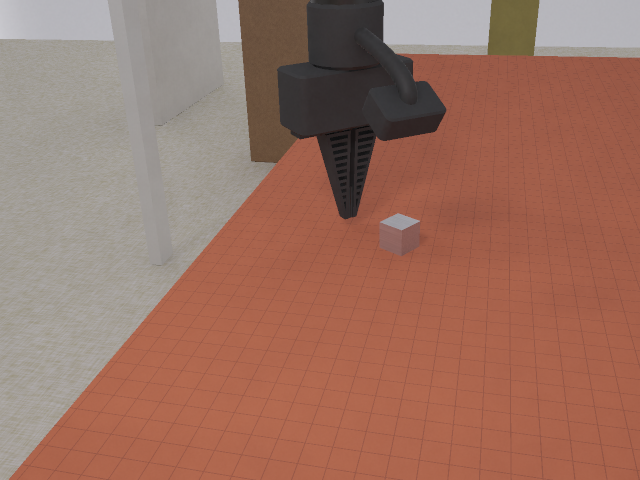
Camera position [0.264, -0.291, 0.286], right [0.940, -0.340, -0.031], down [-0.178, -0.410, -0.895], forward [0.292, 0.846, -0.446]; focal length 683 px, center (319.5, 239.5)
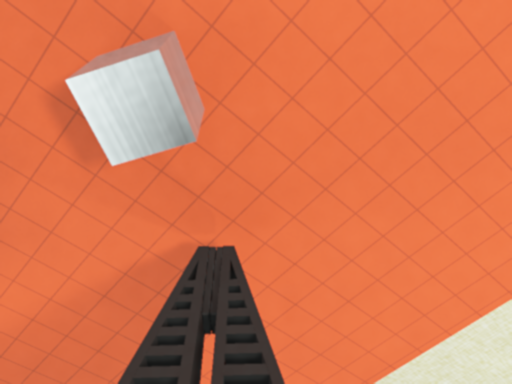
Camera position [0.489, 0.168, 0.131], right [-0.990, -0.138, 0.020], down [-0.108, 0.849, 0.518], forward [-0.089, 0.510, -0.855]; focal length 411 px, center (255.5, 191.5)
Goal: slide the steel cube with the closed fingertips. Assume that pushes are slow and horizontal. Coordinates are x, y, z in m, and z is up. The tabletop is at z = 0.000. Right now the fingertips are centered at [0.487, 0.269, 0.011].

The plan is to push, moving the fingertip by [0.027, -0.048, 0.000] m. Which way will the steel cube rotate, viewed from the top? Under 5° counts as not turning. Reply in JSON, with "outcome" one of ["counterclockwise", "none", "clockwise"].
{"outcome": "clockwise"}
